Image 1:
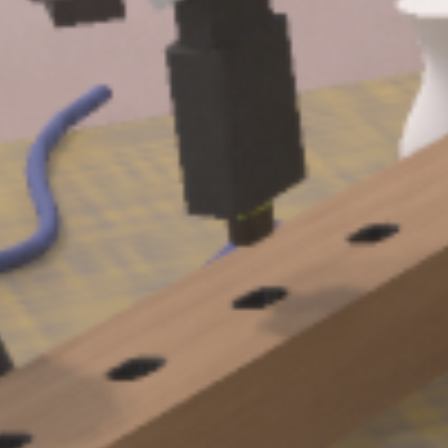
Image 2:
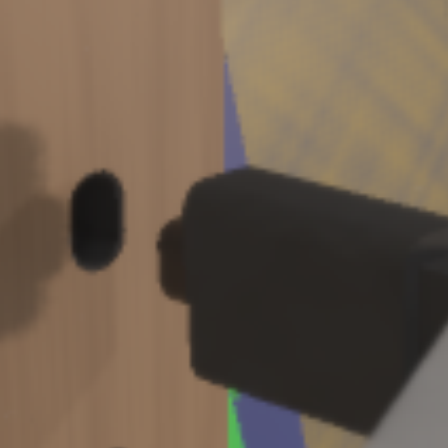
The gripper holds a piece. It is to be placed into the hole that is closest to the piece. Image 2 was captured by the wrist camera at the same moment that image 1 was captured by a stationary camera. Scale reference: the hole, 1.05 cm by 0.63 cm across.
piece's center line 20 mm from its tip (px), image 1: (237, 122)
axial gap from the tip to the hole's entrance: 0.97 cm
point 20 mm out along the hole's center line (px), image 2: (234, 270)
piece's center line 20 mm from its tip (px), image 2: (318, 300)
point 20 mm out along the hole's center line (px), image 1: (248, 182)
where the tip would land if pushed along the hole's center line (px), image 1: (258, 292)

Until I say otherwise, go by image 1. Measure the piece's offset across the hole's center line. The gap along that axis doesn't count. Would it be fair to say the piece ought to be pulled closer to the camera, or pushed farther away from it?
pulled

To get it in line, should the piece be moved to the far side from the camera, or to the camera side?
To the camera side, 2.7 mm.

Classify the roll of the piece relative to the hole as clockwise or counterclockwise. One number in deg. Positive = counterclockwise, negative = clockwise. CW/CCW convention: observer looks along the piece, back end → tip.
-1
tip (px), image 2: (176, 257)
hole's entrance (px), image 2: (97, 221)
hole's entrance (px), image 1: (260, 298)
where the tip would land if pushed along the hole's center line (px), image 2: (112, 234)
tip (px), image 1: (252, 237)
